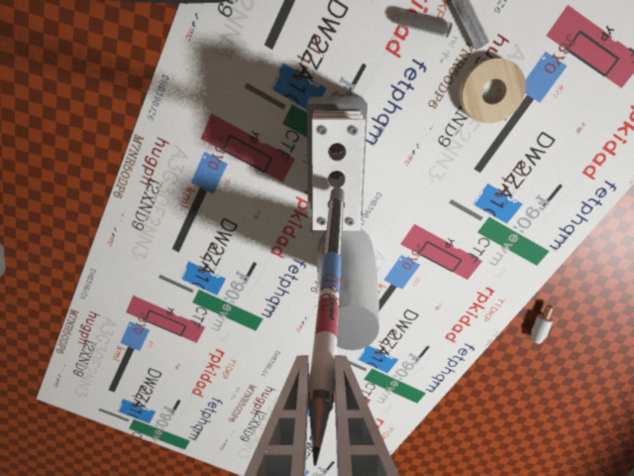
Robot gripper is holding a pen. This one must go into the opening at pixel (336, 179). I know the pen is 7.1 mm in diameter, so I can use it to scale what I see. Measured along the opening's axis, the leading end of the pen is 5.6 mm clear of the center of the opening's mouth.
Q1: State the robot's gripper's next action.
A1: Swing the pen's tail end 4 degrees right and 9 degrees closer to the camera, pivoting on its leading end. Move the pen 5 mm closer to the camera. Then push it straight in.
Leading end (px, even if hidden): (337, 192)
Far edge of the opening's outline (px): (337, 187)
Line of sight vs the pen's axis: 27 degrees
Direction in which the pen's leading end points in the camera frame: [0.07, -0.54, 0.84]
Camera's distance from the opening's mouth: 21.9 cm
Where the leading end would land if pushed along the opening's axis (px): (337, 189)
